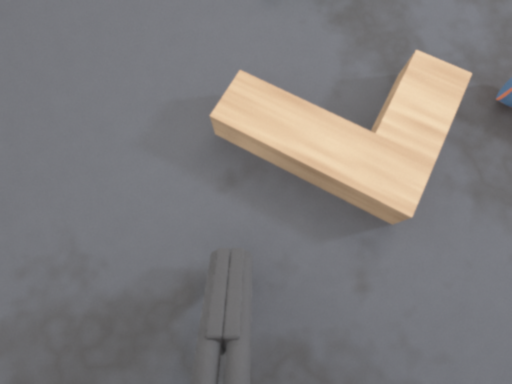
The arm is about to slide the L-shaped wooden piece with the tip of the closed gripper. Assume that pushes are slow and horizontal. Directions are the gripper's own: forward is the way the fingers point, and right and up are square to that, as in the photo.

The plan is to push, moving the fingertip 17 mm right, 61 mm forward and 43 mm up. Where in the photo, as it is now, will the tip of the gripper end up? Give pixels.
(274, 88)

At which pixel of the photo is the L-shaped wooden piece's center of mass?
(350, 134)

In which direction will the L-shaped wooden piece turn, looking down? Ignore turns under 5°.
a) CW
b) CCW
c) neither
a
